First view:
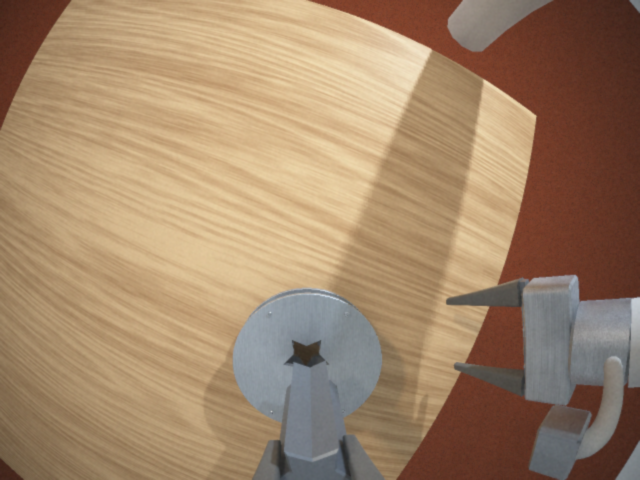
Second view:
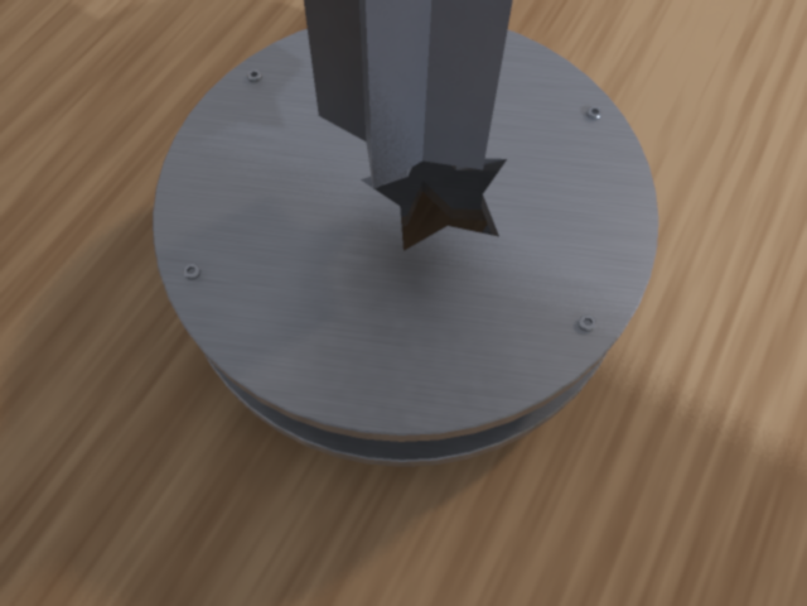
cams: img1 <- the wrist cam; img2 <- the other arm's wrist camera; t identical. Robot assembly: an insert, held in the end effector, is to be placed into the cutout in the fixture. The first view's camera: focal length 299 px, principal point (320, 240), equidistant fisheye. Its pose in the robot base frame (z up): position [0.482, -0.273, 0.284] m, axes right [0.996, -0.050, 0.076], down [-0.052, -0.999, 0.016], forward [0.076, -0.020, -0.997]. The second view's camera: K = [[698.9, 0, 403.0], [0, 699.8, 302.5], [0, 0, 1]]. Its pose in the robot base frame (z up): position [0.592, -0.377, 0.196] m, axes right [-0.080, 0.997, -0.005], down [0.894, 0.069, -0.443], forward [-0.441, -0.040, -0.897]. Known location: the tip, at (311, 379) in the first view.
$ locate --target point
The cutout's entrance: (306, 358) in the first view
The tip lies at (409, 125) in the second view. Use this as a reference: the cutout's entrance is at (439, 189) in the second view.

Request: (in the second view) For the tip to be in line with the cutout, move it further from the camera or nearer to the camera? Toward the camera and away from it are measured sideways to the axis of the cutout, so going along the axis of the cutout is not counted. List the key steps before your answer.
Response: The second view: tip at (409, 125), cutout at (439, 189)
The first view: tip at (311, 379), cutout at (306, 358)
Let g be the gap along the axis, d the offset away from the second view's camera, and s the offset to the right in the second view
s ≈ -7.7 mm
In the second view it looks 13.7 mm out along the axis: 0.58 g + 0.81 d + 0.03 s = 13.7
In the first view it looks 2.1 mm across the axis (right is positive): -1.0 d - 0.02 s = 2.1
Solving: g = 26.7 mm, d = -1.9 mm
So: further
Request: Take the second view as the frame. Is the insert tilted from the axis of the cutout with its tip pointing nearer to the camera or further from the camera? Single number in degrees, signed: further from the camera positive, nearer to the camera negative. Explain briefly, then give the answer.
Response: Tip at (409, 125)
30 mm back along its center line: (413, 15)
If it were straight, that would be at (410, 19)
The difference has a component of 4.3 px further from the camera
At about 3.8 px/mm, that's 4.3 / 3.8 = 1.1 mm
Its rear end leans asin(1.1 / 30) = 2° that way, so its tip points nearer to the camera
So: -2
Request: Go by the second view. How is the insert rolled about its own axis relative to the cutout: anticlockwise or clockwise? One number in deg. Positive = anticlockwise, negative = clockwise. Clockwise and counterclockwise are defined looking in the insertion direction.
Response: 4
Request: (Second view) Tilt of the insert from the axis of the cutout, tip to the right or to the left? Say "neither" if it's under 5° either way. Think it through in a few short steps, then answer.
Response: Tip at (409, 125)
30 mm back along its center line: (413, 15)
If it were straight, that would be at (410, 19)
The difference has a component of 2.7 px to the right
At about 5.29 px/mm, that's 2.7 / 5.29 = 0.5 mm
Its rear end leans asin(0.5 / 30) = 1° that way, so its tip points to the left
So: neither
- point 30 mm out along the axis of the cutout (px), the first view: (307, 373)
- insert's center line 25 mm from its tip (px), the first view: (311, 395)
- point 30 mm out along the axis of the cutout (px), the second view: (444, 110)
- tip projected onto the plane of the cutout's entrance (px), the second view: (409, 194)
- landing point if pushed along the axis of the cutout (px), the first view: (309, 365)
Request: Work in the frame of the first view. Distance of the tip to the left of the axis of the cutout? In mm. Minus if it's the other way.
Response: -2.0
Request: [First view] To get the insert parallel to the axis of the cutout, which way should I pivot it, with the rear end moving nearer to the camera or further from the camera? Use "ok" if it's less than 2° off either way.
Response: ok
